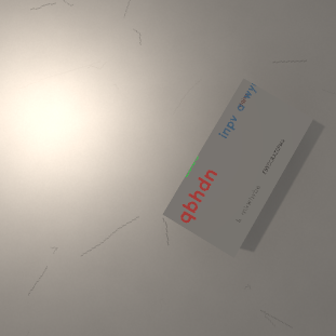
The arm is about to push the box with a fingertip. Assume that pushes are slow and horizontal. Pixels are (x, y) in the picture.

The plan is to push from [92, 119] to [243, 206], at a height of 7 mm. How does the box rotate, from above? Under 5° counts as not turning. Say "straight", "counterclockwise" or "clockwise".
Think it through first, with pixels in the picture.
In the picture, it goes mostly right.
The center of mass is at [237, 165].
The push's line passes below the center of mass.
Pushing right, below the center of mass, turns it counterclockwise.
Answer: counterclockwise
